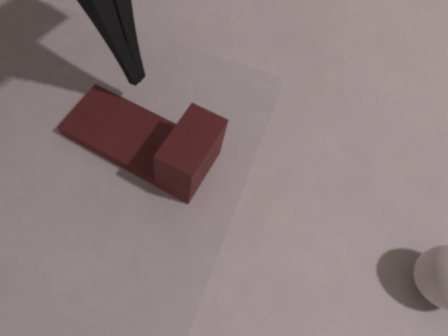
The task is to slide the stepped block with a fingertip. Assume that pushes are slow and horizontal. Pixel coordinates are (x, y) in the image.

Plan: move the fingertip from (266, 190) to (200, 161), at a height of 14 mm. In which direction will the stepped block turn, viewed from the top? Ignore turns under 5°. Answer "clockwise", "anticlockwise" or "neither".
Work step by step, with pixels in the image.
In the image, it goes mostly left.
The center of mass is at (160, 144).
The push's line passes through the center of mass.
Pushing left, through the center of mass, slides it with almost no turn.
Answer: neither
